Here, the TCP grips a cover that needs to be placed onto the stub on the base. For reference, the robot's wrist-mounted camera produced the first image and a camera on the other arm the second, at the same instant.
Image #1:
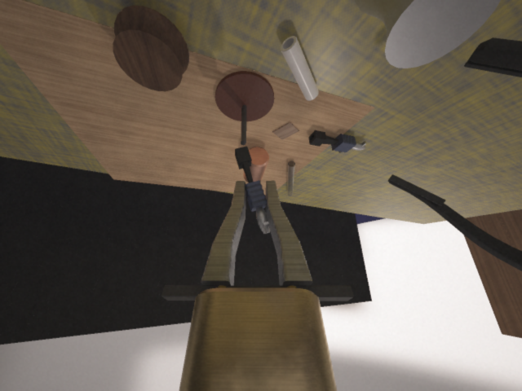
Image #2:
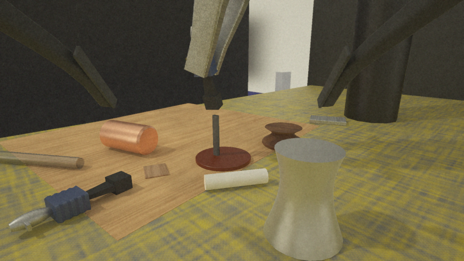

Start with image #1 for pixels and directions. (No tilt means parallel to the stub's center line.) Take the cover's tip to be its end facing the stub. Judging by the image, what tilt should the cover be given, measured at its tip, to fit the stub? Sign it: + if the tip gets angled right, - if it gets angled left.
17°
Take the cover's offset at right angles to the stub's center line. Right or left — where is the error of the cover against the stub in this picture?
Left
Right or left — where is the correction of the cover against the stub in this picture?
Right
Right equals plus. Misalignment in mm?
-2.1 mm
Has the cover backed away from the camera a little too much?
Yes
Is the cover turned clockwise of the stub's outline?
No.
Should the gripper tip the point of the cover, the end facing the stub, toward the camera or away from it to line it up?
Away from it
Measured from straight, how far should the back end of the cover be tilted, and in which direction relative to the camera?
5°, toward the camera
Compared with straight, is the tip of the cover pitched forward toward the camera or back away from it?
The tip is pitched forward toward the camera.
